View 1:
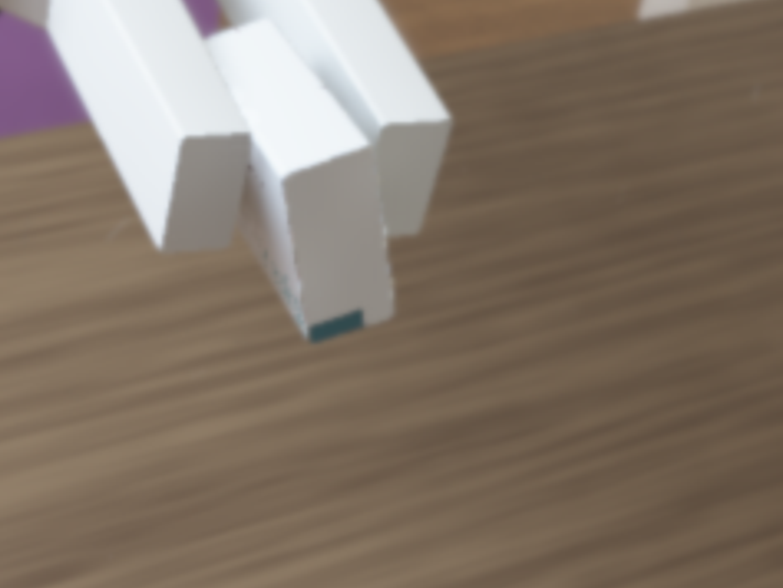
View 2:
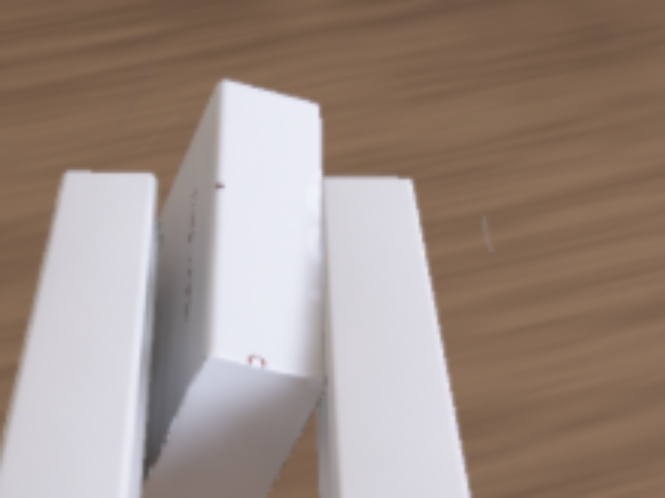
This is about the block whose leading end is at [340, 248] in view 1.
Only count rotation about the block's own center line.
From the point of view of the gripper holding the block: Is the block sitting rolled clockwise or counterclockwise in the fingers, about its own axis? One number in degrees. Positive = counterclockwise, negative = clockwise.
-17.4

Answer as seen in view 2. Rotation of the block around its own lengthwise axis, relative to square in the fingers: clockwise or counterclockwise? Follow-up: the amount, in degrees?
17.4° clockwise
